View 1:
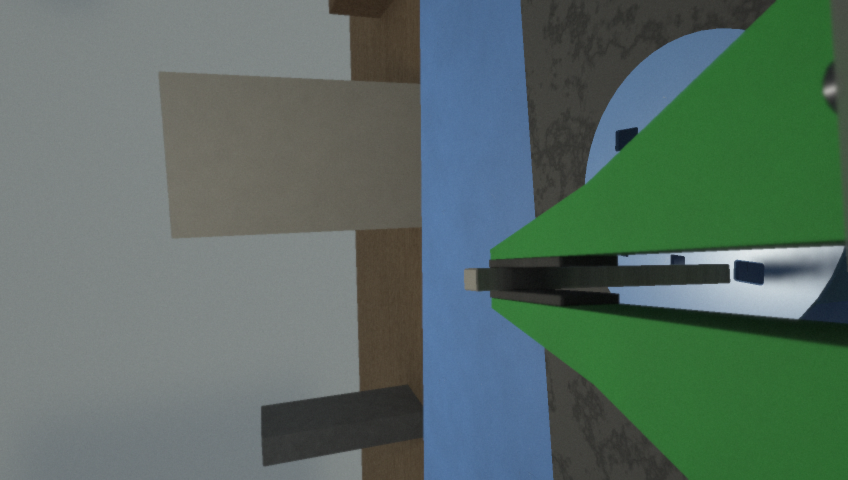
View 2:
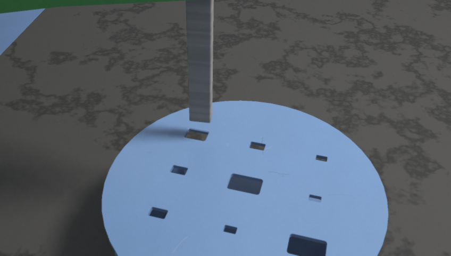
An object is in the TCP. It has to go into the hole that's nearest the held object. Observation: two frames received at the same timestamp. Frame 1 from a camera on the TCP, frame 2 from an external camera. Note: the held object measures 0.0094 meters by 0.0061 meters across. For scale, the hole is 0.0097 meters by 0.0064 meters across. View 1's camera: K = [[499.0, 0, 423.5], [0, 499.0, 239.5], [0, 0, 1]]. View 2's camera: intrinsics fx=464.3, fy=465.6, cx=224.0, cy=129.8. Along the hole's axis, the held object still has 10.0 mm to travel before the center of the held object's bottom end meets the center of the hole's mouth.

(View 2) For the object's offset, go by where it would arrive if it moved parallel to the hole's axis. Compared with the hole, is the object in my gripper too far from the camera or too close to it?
It's too close to the camera.
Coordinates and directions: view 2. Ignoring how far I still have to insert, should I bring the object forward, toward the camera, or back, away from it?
I should bring it back.
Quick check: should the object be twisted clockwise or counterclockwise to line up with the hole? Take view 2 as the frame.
clockwise
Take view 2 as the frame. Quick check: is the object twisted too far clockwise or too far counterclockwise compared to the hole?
counterclockwise
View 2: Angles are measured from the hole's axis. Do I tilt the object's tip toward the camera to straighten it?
Yes.
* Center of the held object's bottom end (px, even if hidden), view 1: [718, 273]
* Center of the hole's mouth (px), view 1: [748, 272]
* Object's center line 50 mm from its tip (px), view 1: [581, 276]
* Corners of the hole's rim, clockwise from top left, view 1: [735, 260], [763, 264], [762, 284], [734, 279]
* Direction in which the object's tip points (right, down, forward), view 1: [0.96, 0.00, 0.29]
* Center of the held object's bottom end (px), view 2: [200, 118]
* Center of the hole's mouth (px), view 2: [196, 134]
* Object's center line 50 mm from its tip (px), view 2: [199, 17]
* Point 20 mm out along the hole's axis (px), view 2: [195, 99]
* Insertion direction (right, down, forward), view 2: [-0.01, 0.76, 0.65]
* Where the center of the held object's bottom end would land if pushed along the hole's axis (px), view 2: [201, 135]
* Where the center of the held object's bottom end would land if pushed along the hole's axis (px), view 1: [741, 271]
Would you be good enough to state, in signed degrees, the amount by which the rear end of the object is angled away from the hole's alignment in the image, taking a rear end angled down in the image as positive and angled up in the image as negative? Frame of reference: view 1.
-3°
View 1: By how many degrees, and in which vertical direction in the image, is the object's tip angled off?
3° down
